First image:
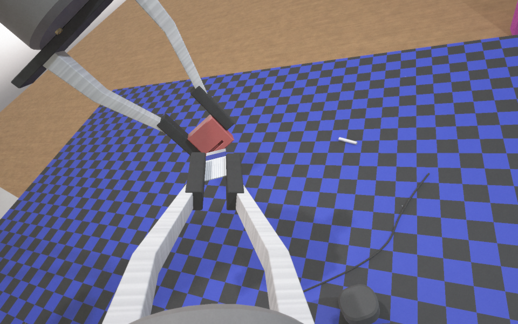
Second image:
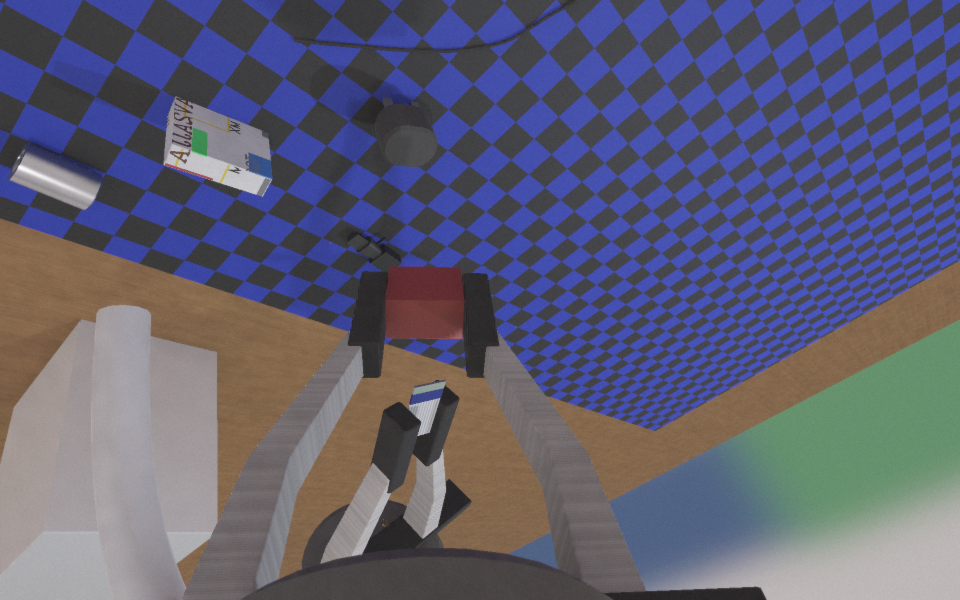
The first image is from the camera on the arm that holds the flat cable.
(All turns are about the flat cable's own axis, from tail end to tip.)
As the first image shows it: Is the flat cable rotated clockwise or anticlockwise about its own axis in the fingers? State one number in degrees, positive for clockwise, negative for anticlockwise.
-18
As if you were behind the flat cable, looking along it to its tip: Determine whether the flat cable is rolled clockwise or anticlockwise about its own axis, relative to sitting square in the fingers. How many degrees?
18° anticlockwise
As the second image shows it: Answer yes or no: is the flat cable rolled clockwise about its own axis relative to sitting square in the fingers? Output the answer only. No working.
Yes
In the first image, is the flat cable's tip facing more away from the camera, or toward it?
Away
